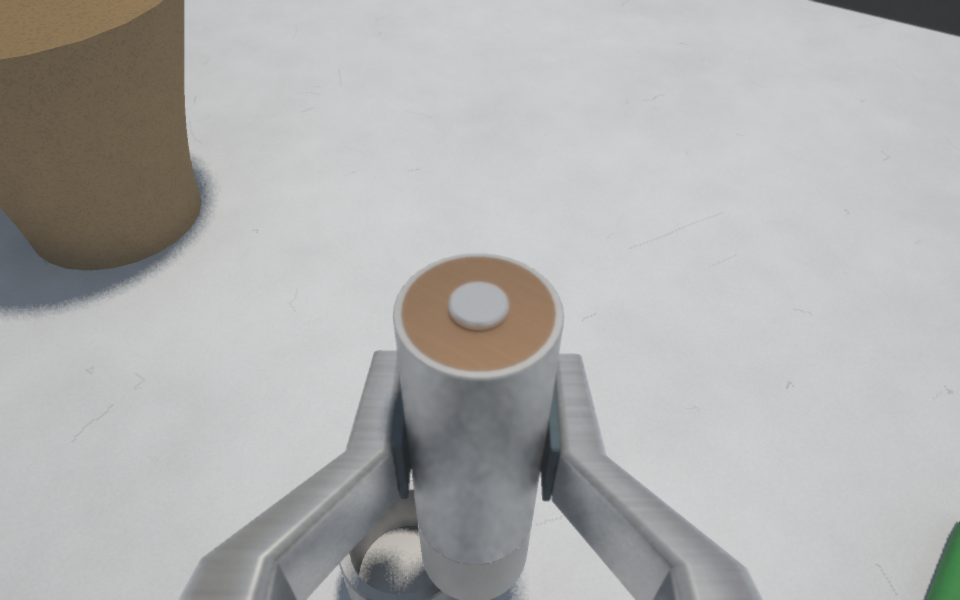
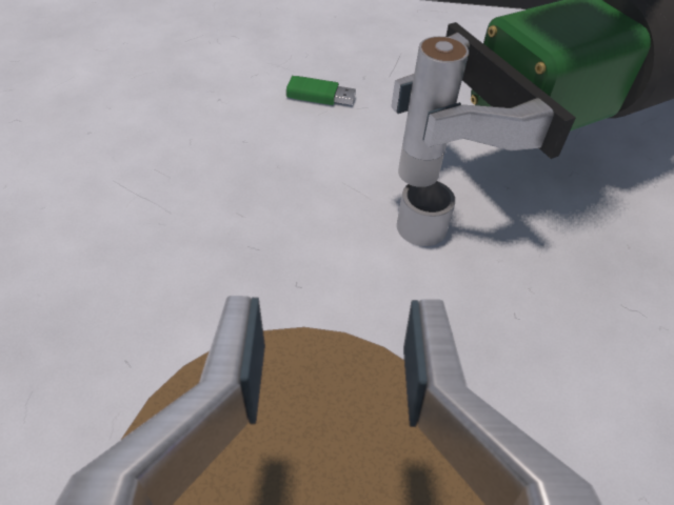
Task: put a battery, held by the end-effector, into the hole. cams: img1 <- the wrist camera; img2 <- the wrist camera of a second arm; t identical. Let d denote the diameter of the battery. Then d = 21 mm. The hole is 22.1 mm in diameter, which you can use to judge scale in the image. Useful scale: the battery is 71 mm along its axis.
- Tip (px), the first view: (474, 547)
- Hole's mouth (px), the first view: (403, 539)
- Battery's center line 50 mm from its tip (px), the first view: (476, 402)
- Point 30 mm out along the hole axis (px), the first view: (391, 464)
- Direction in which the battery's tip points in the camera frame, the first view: [-0.01, 0.69, 0.73]
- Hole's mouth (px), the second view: (428, 196)
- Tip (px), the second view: (418, 173)
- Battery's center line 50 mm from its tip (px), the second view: (435, 89)
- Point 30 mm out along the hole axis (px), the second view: (439, 149)
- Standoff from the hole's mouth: 3 mm
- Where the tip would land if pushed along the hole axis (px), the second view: (417, 177)
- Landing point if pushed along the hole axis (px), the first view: (474, 553)
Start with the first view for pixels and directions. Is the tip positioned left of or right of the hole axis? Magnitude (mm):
Right, 14 mm
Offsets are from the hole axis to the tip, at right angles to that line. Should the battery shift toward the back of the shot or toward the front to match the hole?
Toward the back
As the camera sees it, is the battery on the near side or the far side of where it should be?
the near side
